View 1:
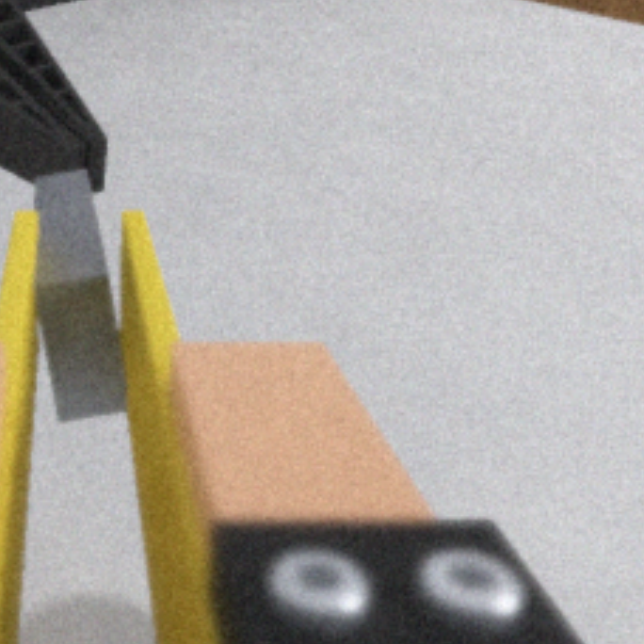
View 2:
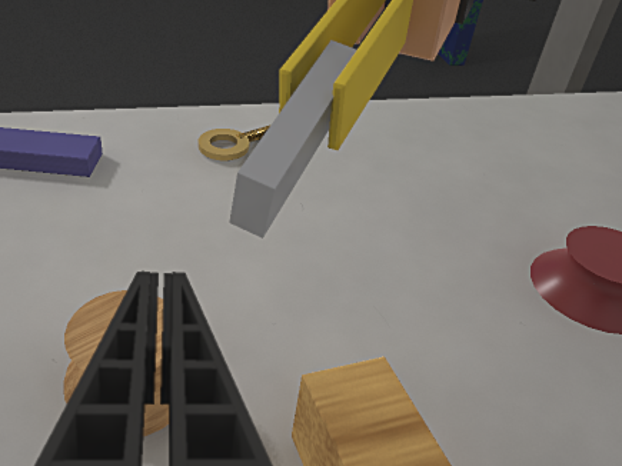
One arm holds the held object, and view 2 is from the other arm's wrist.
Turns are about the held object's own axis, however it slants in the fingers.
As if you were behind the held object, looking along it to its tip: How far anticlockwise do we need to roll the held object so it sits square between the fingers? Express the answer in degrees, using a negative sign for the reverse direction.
-10
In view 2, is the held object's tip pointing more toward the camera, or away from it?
toward
